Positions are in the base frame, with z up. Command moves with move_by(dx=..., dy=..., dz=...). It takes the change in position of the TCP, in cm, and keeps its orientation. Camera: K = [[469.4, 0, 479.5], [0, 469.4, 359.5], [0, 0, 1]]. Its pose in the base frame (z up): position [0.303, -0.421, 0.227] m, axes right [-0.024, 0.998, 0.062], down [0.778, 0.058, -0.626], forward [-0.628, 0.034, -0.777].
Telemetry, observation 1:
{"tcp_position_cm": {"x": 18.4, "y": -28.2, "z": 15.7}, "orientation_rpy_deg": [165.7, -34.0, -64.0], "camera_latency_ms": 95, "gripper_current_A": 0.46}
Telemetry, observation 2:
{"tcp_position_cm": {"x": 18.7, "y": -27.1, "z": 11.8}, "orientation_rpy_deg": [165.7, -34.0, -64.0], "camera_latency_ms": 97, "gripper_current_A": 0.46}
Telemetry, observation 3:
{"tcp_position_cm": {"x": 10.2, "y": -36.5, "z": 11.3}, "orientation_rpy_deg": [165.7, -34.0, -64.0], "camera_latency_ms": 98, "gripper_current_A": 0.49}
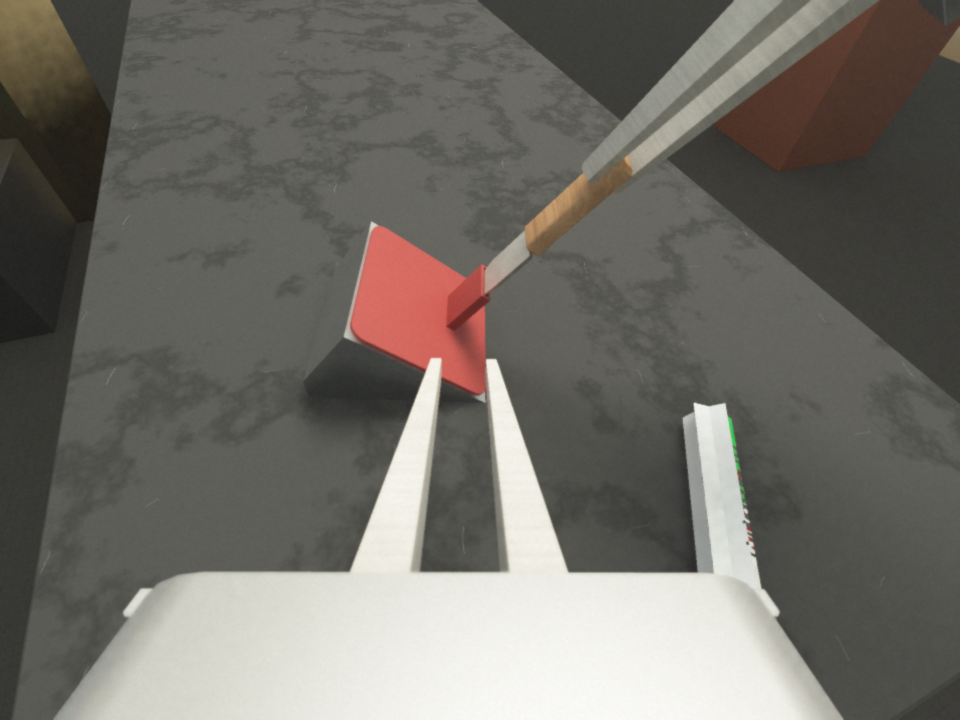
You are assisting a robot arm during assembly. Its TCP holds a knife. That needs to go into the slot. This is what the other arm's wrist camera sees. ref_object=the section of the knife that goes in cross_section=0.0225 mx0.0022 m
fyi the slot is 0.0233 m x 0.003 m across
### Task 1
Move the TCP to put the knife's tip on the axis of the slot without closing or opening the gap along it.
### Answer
move_by(dx=-0.4, dy=0.2, dz=-0.1)
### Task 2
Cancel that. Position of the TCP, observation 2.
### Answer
{"x": 18.7, "y": -27.1, "z": 11.8}
